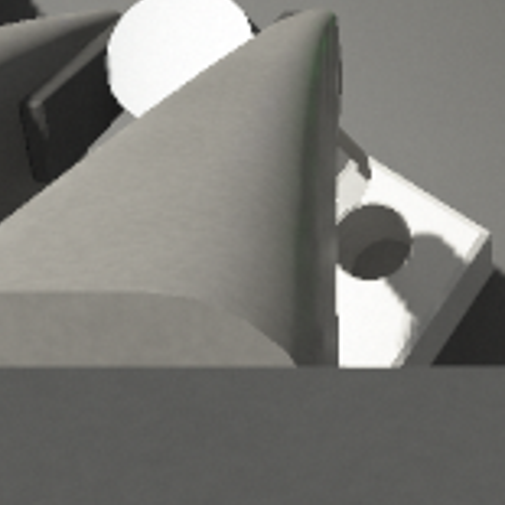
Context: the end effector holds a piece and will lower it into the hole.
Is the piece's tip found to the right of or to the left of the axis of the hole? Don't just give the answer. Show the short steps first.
Lower end at [330, 177], hole at [371, 241]
Gap along the axis ≈ 35.2 mm
Pushed straight in, it lands at [355, 229]
Its miss has a component of 17.0 px to the left
Scale that way ≈ 5.47 px/mm
Offset = 17.0 / 5.47 = 3.1 mm
Answer: left
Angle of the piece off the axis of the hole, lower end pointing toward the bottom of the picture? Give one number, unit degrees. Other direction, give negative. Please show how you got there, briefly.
Lower end at [330, 177]
50 mm back along its center line: [230, 96]
If it were straight, that would be at [276, 68]
The difference has a component of 28.2 px toward the bottom of the picture
At about 7.65 px/mm, that's 28.2 / 7.65 = 3.7 mm
Its top leans asin(3.7 / 50) = 4° that way, so its lower end points toward the top of the picture
Answer: -4
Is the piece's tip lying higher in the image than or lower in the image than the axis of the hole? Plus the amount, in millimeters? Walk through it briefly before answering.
Lower end at [330, 177], hole at [371, 241]
Gap along the axis ≈ 35.2 mm
Pushed straight in, it lands at [355, 229]
Its miss has a component of 11.7 px toward the top of the picture
Scale that way ≈ 5.31 px/mm
Offset = 11.7 / 5.31 = 2.2 mm
Answer: higher, 2.2 mm
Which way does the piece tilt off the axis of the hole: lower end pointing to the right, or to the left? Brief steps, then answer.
Lower end at [330, 177]
50 mm back along its center line: [230, 96]
If it were straight, that would be at [276, 68]
The difference has a component of 43.0 px to the left
At about 8.29 px/mm, that's 43.0 / 8.29 = 5.2 mm
Its top leans asin(5.2 / 50) = 6° that way, so its lower end points to the right
Answer: right
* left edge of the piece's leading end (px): [293, 177]
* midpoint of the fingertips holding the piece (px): [220, 44]
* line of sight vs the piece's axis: 18°
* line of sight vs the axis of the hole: 14°
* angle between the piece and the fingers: 38°
